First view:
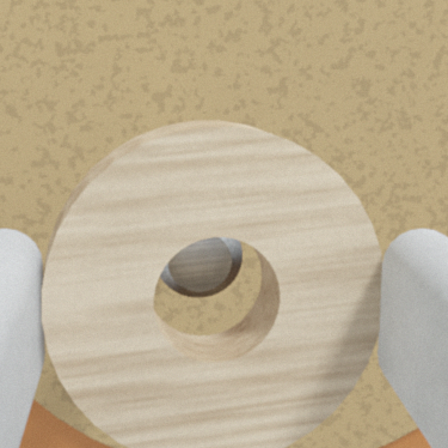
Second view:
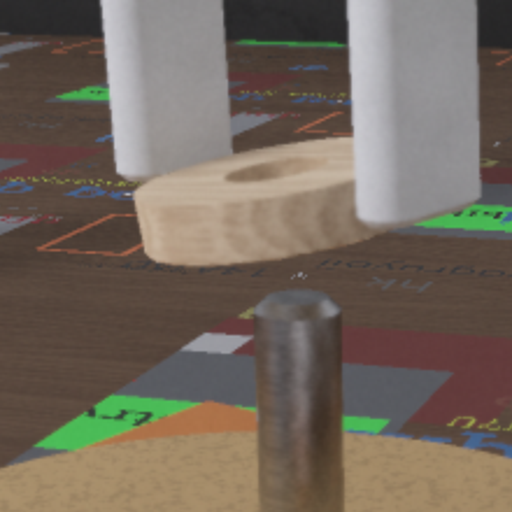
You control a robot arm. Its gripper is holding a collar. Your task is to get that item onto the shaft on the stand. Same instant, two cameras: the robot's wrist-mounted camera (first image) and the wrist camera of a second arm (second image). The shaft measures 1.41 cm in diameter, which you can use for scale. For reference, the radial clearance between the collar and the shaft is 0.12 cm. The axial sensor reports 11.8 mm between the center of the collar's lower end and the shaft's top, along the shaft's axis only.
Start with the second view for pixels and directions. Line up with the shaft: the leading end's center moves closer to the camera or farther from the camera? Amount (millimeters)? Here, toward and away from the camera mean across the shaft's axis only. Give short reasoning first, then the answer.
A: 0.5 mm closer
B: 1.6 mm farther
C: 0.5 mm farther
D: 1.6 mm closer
The second view: leading end at (286, 226), shaft at (297, 297)
The first view: leading end at (204, 278), shaft at (199, 261)
Let g be the gap along the axis, d the offset away from the second view's camera, and s the offset to the right in the second view
s ≈ -1.4 mm
In the second view it looks 11.0 mm out along the axis: 0.97 g + 0.24 d = 11.0
In the first view it looks 2.5 mm out along the axis: 0.38 g + 0.76 d + 0.53 s = 2.5
Solving: g = 11.7 mm, d = -1.6 mm
=> B
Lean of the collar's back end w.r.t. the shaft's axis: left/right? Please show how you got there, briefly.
Leading end at (286, 226)
10 mm back along its center line: (275, 164)
If it were straight, that would be at (285, 163)
The difference has a component of 9.8 px left
At about 6.47 px/mm, that's 9.8 / 6.47 = 1.5 mm
Its back end leans asin(1.5 / 10) = 9° that way, so its leading end points right
=> left
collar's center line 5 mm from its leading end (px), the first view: (211, 290)
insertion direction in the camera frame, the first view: [0.00, -0.21, 0.98]
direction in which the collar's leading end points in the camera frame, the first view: [-0.11, -0.10, 0.99]
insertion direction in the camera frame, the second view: [0.01, 0.95, 0.31]
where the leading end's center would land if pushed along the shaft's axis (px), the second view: (288, 300)
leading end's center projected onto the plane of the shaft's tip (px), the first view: (198, 248)
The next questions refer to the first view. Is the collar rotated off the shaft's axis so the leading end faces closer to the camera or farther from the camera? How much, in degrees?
5° farther
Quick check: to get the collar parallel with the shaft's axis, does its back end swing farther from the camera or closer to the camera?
farther
